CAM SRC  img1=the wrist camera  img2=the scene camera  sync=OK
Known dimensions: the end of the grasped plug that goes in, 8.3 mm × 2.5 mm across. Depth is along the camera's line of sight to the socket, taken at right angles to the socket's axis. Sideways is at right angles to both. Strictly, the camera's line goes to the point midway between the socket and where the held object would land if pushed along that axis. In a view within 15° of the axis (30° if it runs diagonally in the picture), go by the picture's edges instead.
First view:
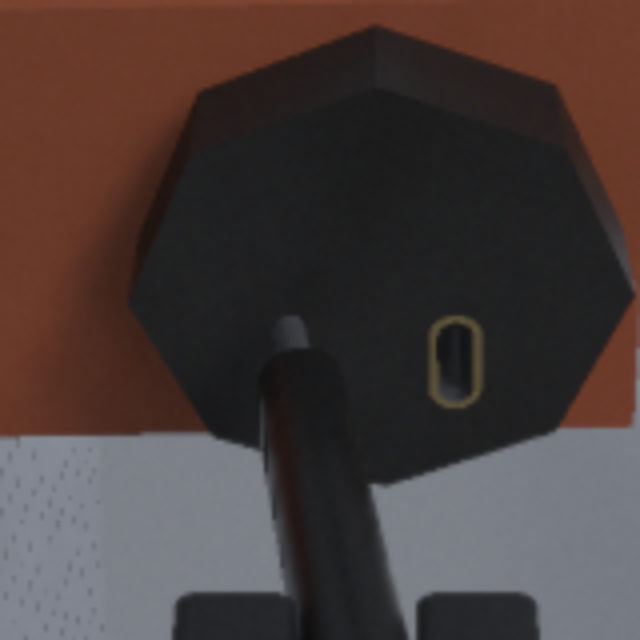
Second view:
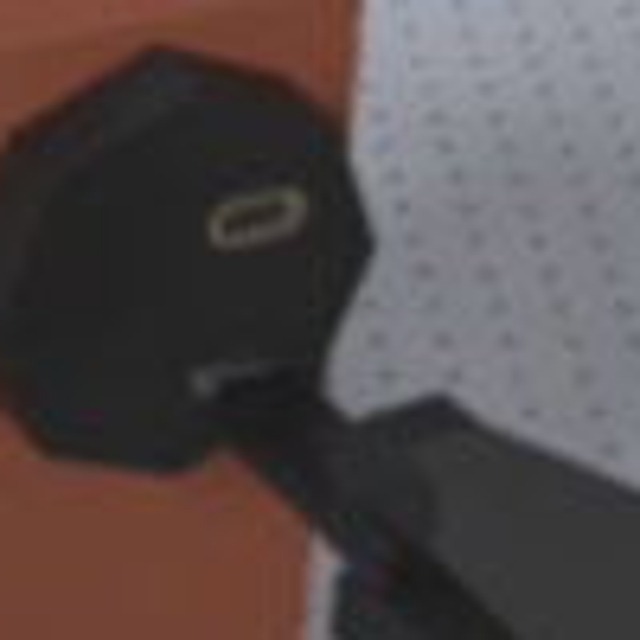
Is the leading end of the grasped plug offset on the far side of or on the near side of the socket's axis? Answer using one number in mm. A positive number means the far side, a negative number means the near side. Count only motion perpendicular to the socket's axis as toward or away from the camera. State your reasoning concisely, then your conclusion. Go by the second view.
The second view: tip at [229, 375], socket at [258, 217]
The first view: tip at [290, 356], socket at [455, 362]
Let g be the gap along the axis, d the offset away from the second view's camera, and s the offset downward in the second view
s ≈ 13.1 mm
In the second view it looks 7.9 mm out along the axis: 0.68 g + 0.73 d - 0.02 s = 7.9
In the first view it looks -13.8 mm across the axis (right is positive): -0.76 d - 0.65 s = -13.8
Solving: g = 4.5 mm, d = 7.0 mm
Answer: 7.0
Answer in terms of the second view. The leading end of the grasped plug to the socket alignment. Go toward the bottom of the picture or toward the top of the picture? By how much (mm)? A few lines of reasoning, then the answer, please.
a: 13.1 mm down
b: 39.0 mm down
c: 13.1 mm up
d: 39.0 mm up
Tip at [229, 375], socket at [258, 217]
Gap along the axis ≈ 4.3 mm
Pushed straight in, it lands at [206, 354]
Its miss has a component of 134.6 px toward the bottom of the picture
Scale that way ≈ 10.3 px/mm
Offset = 134.6 / 10.3 = 13.1 mm
Answer: c
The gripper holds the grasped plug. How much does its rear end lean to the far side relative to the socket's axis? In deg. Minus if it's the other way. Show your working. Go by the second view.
If it were straight, the grasped plug would be seen about 44° from end-on
It's seen about 33° from end-on
Its rear end leans 44 - 33 = 11° to the near side, so its tip points to the far side
Answer: -11
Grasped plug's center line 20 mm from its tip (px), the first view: [320, 502]
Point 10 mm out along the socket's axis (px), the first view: [460, 443]
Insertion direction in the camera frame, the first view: [0.00, -0.50, 0.86]
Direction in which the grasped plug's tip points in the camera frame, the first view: [-0.14, -0.38, 0.92]
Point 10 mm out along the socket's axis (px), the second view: [312, 266]
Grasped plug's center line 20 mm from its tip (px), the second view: [313, 456]
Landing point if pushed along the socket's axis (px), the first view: [291, 322]
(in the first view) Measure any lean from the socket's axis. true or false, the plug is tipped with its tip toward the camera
false
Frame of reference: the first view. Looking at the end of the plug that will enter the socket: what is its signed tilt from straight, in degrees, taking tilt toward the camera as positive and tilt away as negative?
-8°
